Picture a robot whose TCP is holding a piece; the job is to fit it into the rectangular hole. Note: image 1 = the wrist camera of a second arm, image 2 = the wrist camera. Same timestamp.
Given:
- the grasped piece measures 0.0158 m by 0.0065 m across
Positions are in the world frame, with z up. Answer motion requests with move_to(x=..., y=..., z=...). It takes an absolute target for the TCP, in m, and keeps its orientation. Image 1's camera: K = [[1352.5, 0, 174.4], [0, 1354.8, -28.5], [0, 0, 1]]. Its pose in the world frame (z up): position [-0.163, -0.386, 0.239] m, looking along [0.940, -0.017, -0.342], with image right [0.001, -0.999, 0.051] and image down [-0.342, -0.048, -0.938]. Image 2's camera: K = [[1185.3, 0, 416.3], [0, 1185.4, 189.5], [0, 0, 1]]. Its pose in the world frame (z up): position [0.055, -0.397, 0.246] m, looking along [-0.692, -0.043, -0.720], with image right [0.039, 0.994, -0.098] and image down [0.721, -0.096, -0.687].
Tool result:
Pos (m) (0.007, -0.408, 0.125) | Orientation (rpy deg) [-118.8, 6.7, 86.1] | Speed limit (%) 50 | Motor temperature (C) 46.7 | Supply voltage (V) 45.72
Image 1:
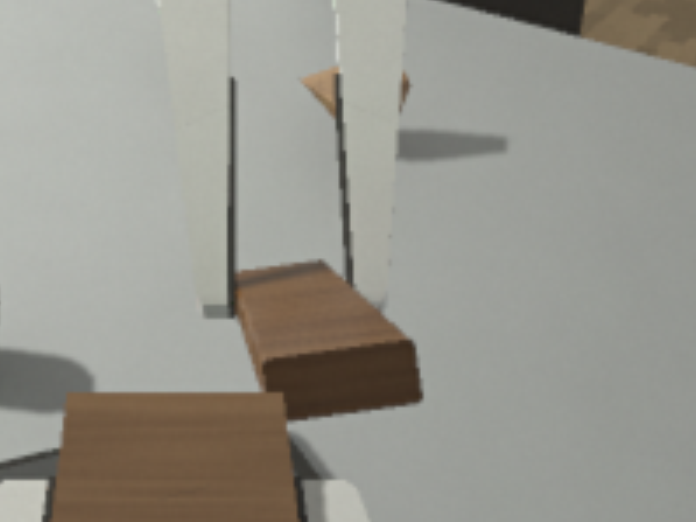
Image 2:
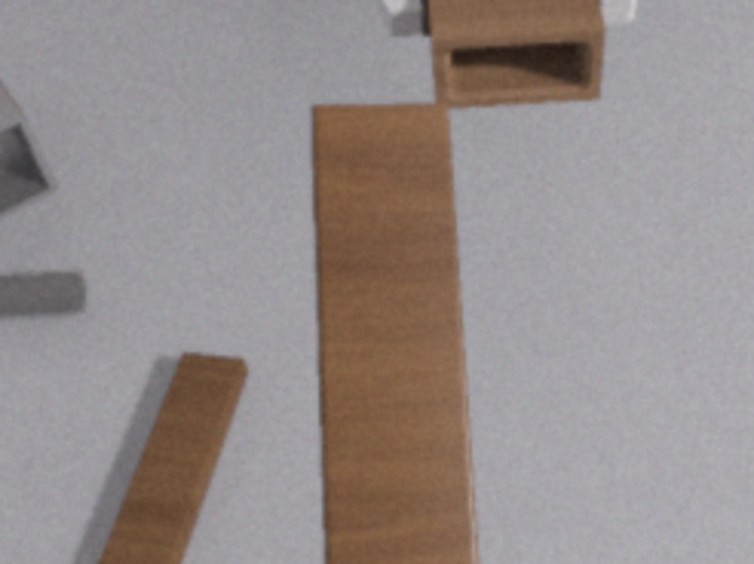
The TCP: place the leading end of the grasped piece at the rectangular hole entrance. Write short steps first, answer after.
Now at (0.007, -0.408, 0.125)
Move by (-0.008, 0.017, -0.002)
x: 0.007 - 0.008 = -0.001
y: -0.408 + 0.017 = -0.391
z: 0.125 - 0.002 = 0.123
So: move_to(x=-0.001, y=-0.391, z=0.123)
